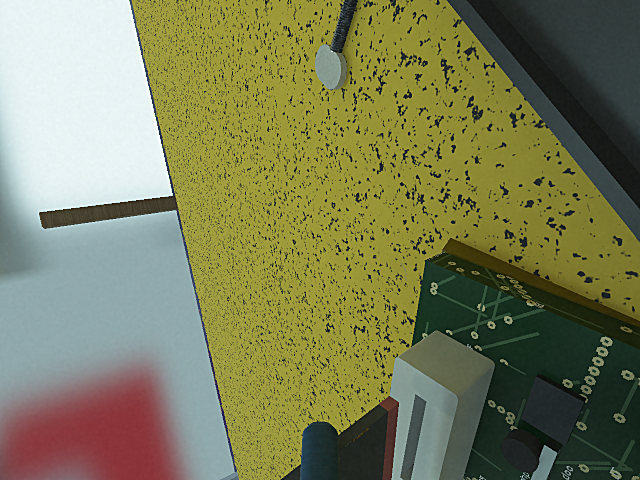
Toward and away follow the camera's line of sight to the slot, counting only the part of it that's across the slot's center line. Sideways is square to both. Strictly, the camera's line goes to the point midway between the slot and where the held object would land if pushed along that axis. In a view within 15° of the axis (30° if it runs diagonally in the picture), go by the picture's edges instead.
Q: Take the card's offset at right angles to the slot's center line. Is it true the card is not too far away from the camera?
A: Yes
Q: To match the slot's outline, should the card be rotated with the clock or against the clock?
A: with
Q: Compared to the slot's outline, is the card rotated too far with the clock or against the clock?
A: against
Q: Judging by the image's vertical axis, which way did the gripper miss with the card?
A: Up
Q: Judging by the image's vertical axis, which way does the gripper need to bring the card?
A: Down
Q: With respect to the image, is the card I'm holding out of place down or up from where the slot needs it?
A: up
